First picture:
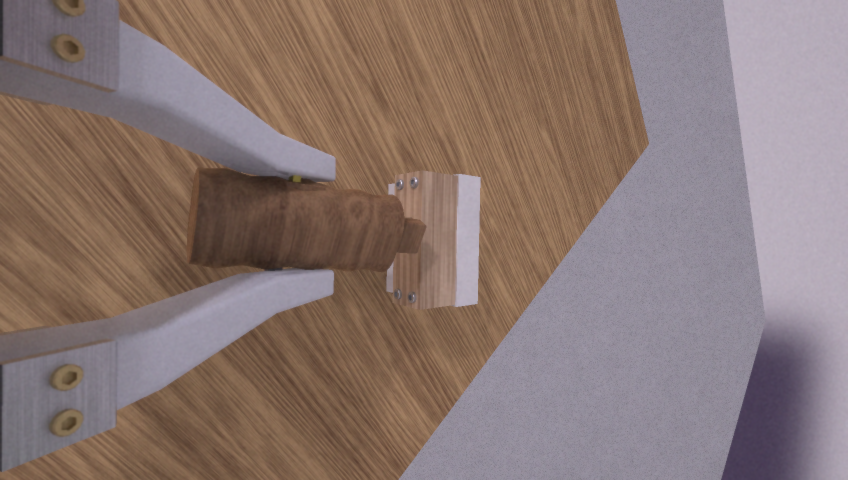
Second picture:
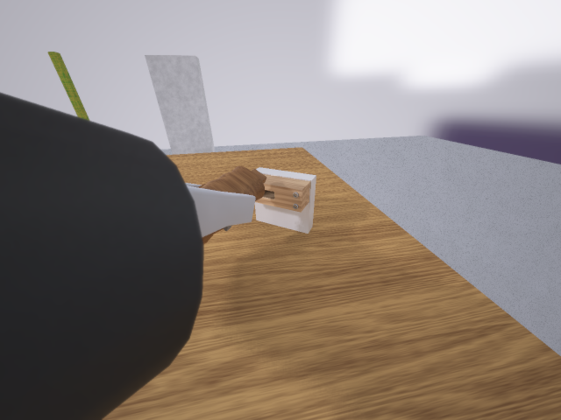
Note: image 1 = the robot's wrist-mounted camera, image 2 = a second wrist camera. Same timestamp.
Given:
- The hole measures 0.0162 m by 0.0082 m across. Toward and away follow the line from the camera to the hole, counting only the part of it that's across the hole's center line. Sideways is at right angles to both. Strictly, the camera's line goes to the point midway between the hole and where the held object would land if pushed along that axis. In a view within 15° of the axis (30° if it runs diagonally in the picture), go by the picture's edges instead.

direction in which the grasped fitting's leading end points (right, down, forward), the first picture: [0.81, 0.07, 0.58]
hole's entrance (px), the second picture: [267, 194]
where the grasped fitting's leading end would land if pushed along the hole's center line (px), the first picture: [438, 237]
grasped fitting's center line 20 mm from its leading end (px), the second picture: [246, 184]
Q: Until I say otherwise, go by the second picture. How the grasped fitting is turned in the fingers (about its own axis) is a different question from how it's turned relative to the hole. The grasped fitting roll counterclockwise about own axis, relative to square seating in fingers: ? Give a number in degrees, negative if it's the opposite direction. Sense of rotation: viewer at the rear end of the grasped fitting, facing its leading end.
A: -26
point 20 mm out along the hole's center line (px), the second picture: [256, 202]
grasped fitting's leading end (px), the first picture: [418, 236]
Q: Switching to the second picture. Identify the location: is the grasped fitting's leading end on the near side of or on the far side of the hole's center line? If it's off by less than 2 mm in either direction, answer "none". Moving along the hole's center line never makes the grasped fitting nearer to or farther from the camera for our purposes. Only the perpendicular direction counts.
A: near side
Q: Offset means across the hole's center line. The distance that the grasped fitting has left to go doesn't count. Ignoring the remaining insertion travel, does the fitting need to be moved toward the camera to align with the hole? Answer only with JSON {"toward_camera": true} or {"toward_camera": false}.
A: {"toward_camera": false}
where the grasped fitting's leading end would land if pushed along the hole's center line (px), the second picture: [266, 171]
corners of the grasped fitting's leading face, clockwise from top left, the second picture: [254, 168], [266, 177], [265, 182], [253, 173]
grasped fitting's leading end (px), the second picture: [259, 175]
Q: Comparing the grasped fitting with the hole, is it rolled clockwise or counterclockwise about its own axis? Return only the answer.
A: clockwise
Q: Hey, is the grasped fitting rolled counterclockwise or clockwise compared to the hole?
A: clockwise
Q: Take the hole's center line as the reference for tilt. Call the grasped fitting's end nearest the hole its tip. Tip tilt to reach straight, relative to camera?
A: 5° away from the camera.
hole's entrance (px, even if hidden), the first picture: [407, 234]
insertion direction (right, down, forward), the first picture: [0.77, 0.00, 0.64]
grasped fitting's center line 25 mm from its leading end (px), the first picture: [368, 232]
